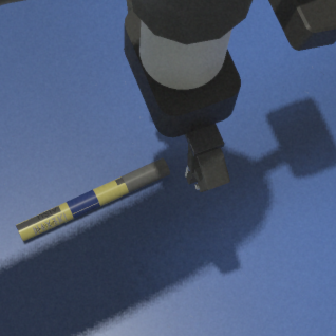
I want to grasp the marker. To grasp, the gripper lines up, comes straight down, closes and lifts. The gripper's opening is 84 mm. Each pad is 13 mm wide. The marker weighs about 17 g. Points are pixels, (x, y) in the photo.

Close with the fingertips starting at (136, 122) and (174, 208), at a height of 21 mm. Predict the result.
The fingers miss it, and close on air.
